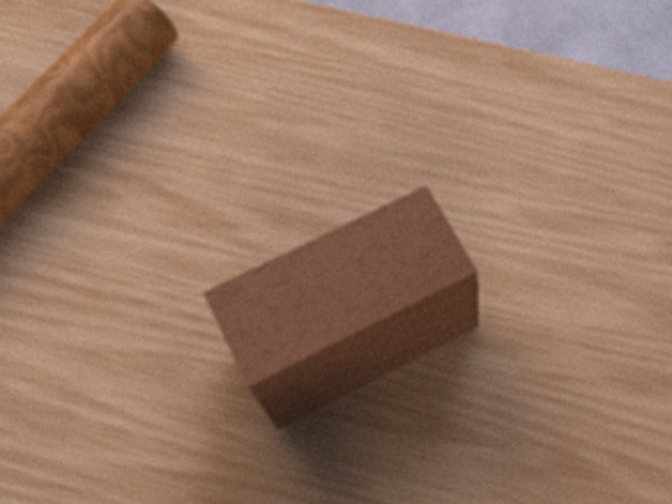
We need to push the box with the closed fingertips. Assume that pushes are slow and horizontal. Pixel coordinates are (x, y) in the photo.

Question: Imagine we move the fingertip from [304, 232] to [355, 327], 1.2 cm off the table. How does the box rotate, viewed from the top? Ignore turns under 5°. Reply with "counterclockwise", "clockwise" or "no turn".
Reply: no turn
